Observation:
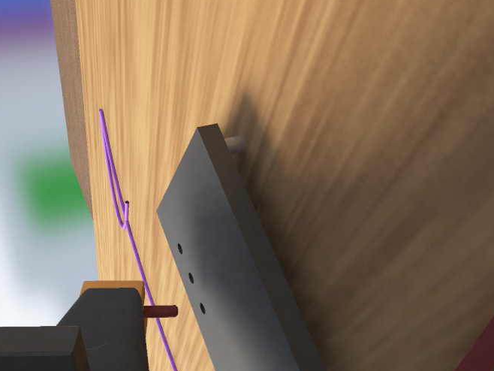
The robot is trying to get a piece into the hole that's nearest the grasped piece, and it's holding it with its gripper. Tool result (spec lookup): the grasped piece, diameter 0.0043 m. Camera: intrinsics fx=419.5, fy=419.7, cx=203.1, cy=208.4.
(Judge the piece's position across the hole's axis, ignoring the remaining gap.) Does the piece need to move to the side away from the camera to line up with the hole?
Yes

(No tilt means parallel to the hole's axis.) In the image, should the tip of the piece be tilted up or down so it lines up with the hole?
up

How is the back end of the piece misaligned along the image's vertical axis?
Tilted up
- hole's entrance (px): [202, 308]
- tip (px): [177, 311]
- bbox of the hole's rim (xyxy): [199, 302, 205, 314]
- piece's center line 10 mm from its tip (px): [149, 311]
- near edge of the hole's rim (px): [204, 307]
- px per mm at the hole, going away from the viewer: 0.8
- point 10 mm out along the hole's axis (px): [178, 317]
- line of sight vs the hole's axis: 72°
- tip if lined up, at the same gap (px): [177, 318]
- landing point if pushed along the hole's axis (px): [202, 301]
